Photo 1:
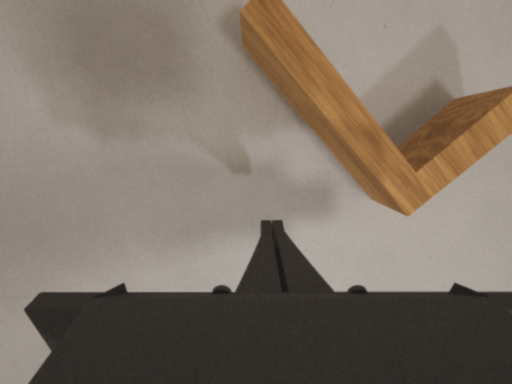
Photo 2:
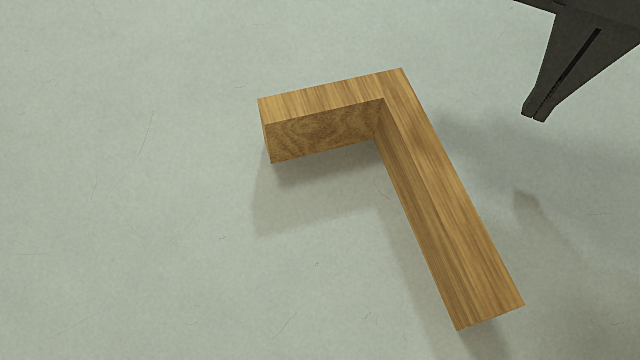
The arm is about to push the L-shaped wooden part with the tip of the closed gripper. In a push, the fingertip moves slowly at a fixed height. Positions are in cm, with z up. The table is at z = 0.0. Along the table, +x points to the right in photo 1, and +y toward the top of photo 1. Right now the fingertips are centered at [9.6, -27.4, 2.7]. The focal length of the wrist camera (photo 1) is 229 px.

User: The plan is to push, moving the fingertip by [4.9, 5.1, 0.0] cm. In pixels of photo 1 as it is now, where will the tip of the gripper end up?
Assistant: [385, 116]

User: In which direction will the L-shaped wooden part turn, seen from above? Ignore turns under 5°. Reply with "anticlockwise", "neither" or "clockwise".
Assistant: neither
